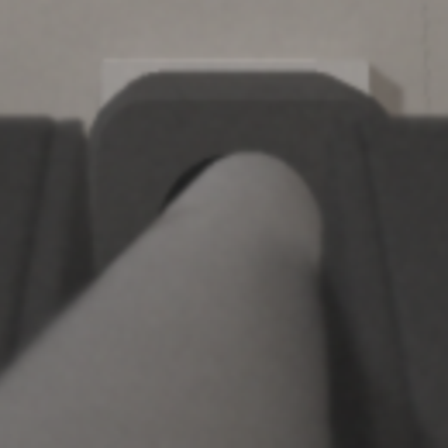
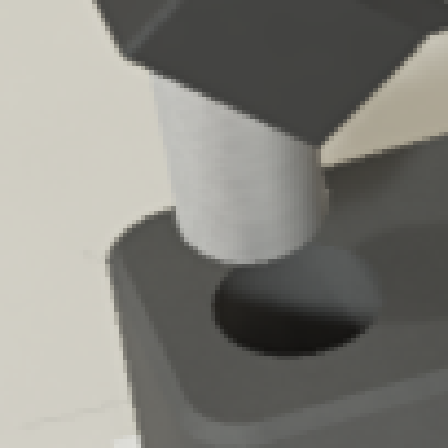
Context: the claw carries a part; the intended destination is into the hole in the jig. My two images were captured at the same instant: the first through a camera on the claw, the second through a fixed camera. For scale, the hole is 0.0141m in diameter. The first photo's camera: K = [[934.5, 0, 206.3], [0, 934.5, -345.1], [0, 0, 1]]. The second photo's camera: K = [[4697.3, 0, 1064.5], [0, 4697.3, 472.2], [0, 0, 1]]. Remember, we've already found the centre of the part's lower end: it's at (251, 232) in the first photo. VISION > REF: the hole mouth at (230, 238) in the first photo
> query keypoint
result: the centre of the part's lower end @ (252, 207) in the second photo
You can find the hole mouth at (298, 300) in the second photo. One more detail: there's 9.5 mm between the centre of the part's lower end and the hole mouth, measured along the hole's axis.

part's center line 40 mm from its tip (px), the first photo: (195, 381)
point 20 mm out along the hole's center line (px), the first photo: (236, 299)
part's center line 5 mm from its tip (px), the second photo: (244, 164)
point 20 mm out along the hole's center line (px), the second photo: (270, 110)
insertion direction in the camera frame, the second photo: [0.00, 0.73, 0.69]
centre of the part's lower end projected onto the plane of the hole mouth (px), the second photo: (265, 295)
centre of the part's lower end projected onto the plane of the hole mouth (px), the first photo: (246, 210)
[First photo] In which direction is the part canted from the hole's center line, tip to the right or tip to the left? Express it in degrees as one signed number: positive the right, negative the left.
6
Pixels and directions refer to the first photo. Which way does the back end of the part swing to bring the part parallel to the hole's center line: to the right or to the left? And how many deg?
right, 6 degrees
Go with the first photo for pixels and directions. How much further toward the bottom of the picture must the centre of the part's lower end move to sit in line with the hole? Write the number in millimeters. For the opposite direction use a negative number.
2.3
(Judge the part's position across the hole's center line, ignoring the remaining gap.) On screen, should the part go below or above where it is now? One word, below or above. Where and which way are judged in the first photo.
below
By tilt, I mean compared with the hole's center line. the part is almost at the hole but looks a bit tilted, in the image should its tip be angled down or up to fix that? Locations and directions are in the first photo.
its tip should be angled up.
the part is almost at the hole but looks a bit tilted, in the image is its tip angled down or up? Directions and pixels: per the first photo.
its tip is angled down.
